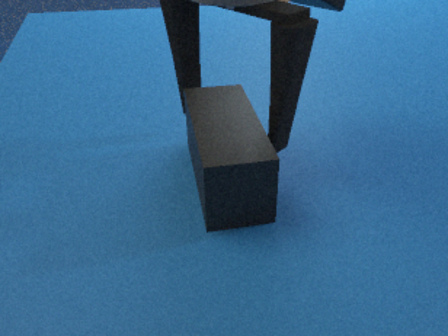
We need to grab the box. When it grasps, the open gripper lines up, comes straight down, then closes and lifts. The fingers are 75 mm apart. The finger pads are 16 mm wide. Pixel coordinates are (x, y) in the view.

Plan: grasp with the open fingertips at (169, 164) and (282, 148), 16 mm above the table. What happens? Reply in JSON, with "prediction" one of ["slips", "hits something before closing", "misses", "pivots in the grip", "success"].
{"prediction": "success"}
